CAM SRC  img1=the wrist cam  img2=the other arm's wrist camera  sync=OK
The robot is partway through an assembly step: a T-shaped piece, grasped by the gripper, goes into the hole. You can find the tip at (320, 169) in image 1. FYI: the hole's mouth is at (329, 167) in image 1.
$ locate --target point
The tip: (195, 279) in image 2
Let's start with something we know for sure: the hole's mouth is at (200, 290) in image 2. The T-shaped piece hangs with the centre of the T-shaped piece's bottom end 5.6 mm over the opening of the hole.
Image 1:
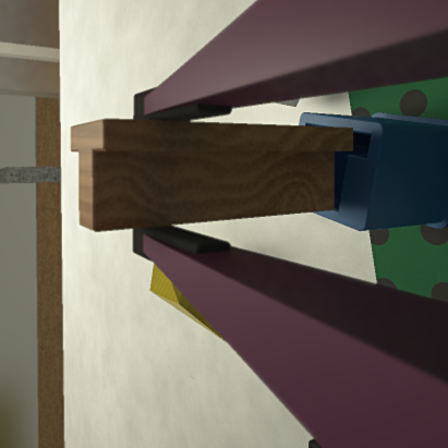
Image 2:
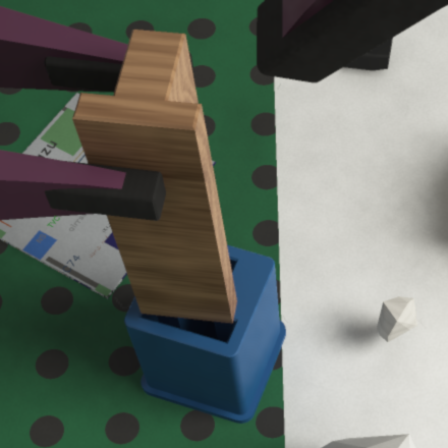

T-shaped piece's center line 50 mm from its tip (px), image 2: (170, 176)
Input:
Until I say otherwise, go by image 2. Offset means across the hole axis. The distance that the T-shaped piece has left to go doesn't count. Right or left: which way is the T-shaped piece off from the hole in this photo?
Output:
It's off to the left.
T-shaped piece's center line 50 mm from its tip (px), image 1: (203, 172)
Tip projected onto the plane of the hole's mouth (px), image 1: (331, 169)
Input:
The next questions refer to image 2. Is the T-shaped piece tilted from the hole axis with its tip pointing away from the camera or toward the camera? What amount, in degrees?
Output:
Toward, 1.0°
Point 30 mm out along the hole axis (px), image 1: (265, 168)
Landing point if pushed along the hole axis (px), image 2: (197, 289)
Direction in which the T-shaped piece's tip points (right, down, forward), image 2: [0.02, 0.44, 0.90]
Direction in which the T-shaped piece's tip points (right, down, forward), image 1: [0.88, -0.01, 0.47]
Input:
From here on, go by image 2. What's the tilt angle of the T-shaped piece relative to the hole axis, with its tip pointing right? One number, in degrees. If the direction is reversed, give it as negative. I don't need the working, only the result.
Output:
0.7
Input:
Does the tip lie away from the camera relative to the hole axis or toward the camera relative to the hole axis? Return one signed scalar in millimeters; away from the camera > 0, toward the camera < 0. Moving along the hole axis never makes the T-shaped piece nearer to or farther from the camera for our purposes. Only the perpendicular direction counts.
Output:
1
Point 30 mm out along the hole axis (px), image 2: (188, 236)
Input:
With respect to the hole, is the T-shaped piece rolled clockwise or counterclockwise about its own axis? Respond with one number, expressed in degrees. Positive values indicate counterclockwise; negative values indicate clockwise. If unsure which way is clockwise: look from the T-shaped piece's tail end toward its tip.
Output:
11.1
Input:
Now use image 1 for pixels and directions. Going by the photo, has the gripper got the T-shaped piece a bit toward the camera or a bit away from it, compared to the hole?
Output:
A bit toward the camera, 1 mm.
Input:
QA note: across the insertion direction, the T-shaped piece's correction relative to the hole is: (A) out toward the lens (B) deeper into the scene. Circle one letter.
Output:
B
